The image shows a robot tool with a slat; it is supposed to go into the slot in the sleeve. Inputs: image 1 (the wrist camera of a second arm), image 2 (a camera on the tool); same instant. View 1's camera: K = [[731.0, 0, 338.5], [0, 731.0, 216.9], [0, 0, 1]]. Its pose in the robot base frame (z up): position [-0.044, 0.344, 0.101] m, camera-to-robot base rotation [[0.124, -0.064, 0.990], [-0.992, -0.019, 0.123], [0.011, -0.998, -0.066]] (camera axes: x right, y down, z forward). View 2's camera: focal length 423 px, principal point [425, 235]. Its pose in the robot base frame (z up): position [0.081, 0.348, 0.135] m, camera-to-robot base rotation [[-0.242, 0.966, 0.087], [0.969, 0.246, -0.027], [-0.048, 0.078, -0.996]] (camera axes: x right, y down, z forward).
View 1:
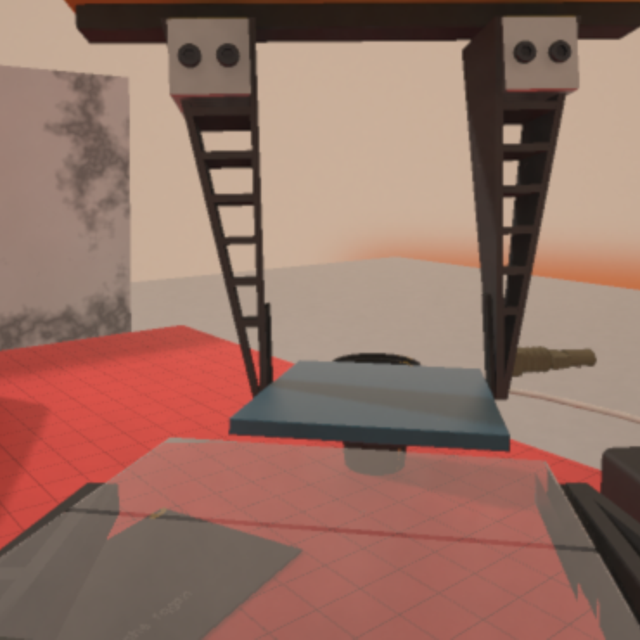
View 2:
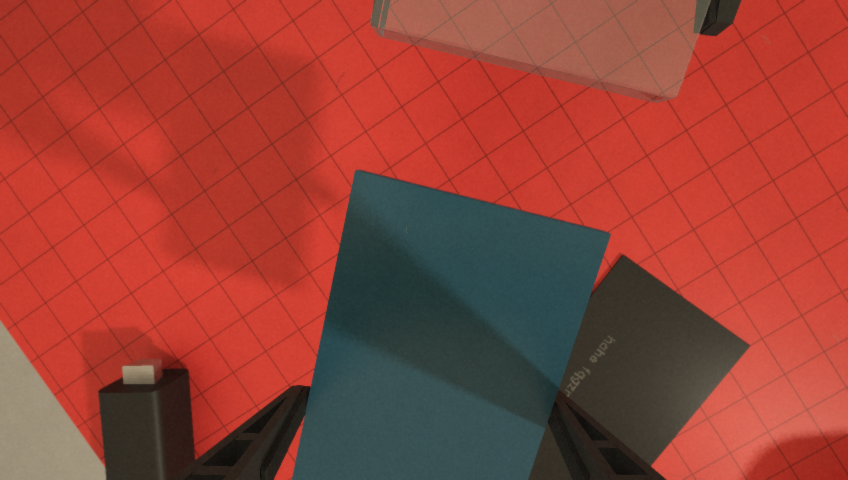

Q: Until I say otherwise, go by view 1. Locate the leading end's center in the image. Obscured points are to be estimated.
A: [366, 435]

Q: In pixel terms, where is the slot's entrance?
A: [351, 474]

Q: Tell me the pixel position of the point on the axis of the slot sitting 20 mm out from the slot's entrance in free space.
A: [363, 438]

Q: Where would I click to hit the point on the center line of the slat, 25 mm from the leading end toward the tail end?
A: [376, 405]

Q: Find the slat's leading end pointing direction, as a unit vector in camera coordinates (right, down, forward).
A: [-0.12, -0.05, -0.99]

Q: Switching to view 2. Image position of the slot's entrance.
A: [518, 65]

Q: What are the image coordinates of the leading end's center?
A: [481, 200]

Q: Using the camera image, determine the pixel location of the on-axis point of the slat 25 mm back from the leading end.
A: [448, 321]

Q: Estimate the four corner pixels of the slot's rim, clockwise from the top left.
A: [378, 29], [664, 97], [653, 100], [383, 36]

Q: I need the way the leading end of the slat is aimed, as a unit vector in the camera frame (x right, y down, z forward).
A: [0.23, -0.95, -0.20]

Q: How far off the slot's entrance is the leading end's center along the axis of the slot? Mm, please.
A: 24.5 mm

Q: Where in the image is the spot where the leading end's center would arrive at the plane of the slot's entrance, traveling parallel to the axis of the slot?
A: [517, 66]

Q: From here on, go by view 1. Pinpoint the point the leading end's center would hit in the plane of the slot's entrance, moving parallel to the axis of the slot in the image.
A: [351, 478]

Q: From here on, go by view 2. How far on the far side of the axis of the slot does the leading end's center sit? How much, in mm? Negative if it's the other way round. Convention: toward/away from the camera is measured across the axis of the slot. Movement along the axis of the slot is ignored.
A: 0.5

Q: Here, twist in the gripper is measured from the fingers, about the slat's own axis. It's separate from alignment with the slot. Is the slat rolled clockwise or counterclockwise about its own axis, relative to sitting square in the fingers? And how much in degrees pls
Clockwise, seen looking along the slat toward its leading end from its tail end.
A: 4 degrees counterclockwise
